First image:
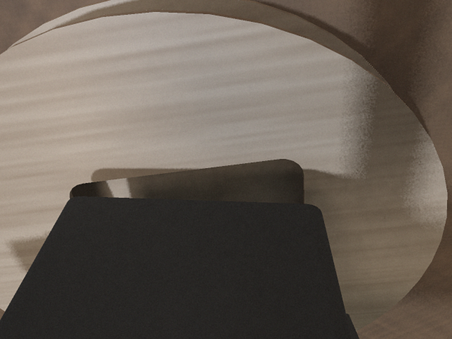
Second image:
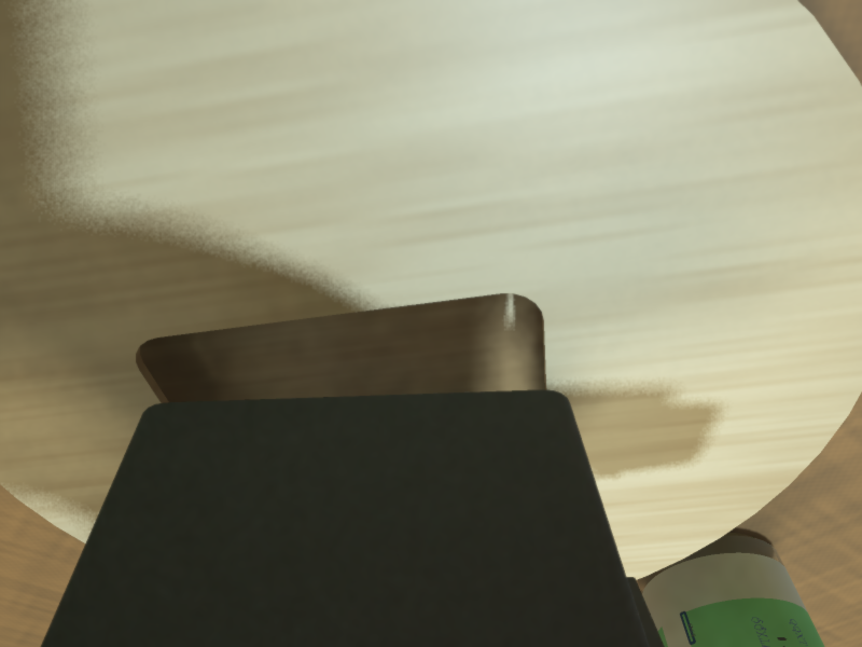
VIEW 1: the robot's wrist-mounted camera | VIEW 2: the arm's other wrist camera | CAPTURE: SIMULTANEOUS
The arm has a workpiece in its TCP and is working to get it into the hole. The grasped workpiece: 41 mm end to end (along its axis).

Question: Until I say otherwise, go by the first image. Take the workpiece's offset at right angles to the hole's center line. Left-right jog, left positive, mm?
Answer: -0.6 mm
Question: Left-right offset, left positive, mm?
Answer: 0.6 mm
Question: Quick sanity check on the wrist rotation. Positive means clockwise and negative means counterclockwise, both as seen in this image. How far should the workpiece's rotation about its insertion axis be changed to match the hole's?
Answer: -9°
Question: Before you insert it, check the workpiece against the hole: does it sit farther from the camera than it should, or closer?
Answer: Closer
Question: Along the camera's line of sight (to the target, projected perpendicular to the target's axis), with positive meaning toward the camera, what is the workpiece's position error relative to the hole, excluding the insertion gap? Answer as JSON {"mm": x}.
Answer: {"mm": 2.6}
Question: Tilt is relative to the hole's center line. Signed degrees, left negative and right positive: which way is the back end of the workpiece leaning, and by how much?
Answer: -3°
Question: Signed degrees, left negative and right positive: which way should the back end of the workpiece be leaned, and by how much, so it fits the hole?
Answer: +3°
